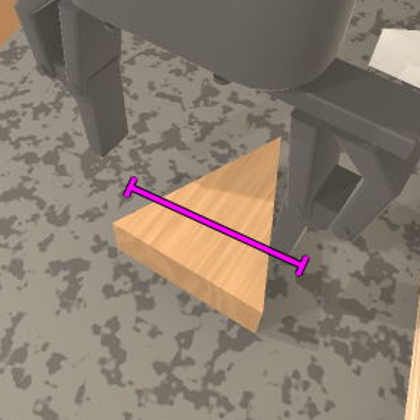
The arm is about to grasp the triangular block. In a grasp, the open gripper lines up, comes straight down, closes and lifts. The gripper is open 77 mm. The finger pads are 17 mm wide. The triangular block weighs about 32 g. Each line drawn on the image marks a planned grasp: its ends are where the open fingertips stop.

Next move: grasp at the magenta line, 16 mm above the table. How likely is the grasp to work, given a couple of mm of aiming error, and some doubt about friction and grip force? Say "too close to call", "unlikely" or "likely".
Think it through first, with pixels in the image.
Open fingertips: (130, 186) and (302, 265)
Way in: clear.
The fingers overlap it by 4 mm from their tips.
Width at the pads: 52 mm
Once gripped, the pads press on it about 25° from head-on.
Weight: about 32 g
Center of mass: (218, 230), 3 mm horizontally from the middle of where it's gripped
The pads can hold that.
Answer: likely
